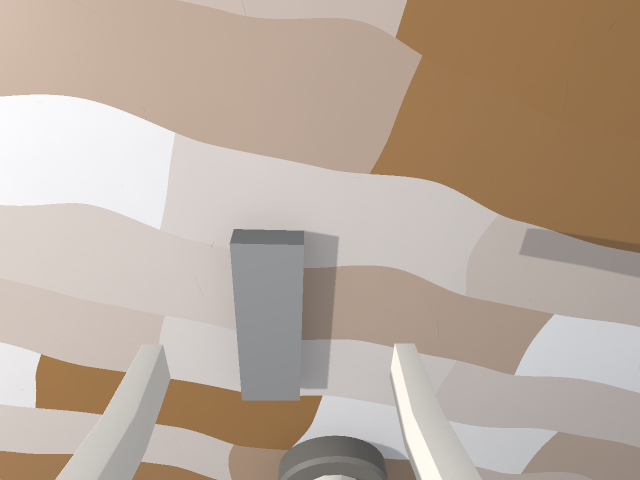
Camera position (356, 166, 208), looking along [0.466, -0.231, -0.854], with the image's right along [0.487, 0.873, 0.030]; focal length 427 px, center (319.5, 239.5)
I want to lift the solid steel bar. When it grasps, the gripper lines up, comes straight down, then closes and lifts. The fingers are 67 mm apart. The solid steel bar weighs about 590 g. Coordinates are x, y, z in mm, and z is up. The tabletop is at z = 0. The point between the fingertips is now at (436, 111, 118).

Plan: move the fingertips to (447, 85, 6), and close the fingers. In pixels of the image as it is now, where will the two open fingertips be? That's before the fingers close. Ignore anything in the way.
(198, 234) and (321, 235)

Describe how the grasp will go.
It swings in the fingers, since they grip too far from its center of mass.
